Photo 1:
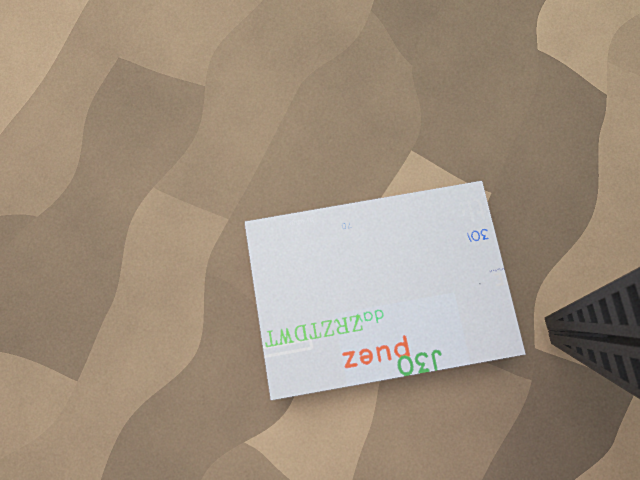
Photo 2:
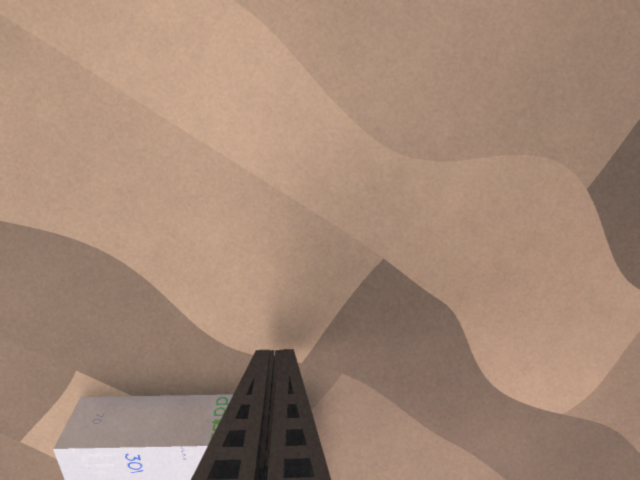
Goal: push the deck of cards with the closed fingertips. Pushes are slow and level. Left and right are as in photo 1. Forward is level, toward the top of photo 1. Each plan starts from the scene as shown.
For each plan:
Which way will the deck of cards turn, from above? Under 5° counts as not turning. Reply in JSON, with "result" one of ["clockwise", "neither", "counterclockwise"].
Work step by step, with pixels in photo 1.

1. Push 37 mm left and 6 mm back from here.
Center of mass: [377, 287]
Path: [560, 328] to [465, 345]
Looking along the push, its line passes 27 mm left of the center of mass.
Pushing on the left turns it clockwise.
Answer: {"result": "clockwise"}

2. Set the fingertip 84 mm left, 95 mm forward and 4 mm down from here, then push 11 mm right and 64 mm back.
Center of mass: [377, 287]
Path: [340, 103] to [368, 249]
The line of the push goes through the center of mass.
That leaves almost no lever to turn it.
Answer: {"result": "neither"}
